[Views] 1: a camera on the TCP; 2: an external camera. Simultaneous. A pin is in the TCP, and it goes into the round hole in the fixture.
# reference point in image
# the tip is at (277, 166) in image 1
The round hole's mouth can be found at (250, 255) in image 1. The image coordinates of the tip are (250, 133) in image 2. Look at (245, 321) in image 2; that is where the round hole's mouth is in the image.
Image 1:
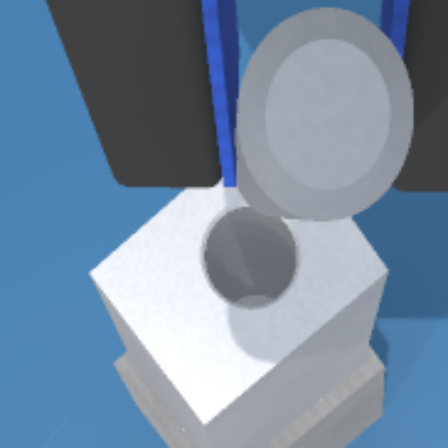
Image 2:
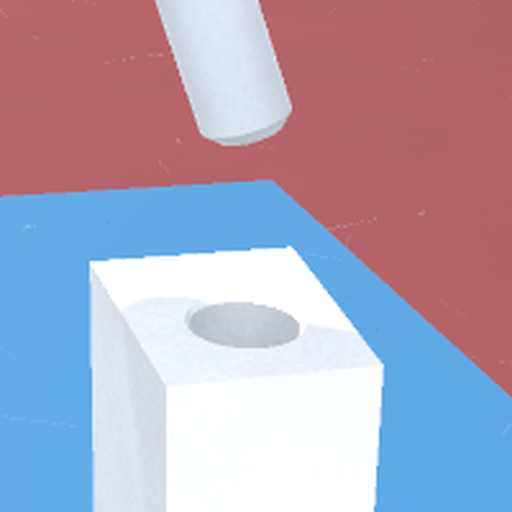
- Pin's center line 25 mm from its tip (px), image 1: (286, 157)
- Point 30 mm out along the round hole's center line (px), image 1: (243, 161)
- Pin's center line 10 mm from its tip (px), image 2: (221, 45)
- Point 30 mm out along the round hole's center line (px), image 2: (251, 76)
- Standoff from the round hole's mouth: 25 mm
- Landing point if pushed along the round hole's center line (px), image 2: (245, 337)
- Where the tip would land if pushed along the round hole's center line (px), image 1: (278, 244)
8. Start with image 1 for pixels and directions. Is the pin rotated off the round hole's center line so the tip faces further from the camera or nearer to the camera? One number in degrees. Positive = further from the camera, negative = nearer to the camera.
20
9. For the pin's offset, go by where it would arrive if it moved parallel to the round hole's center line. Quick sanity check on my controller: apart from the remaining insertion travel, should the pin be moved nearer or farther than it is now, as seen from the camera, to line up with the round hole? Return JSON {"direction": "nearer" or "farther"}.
{"direction": "nearer"}
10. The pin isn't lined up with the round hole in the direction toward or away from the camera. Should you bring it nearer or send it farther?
Nearer
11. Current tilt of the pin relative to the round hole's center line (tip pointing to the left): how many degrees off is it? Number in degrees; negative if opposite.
1
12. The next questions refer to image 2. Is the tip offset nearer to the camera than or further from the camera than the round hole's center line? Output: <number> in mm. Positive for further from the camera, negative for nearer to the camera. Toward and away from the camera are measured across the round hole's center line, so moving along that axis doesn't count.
-4
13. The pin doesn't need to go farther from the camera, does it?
Yes, it does.
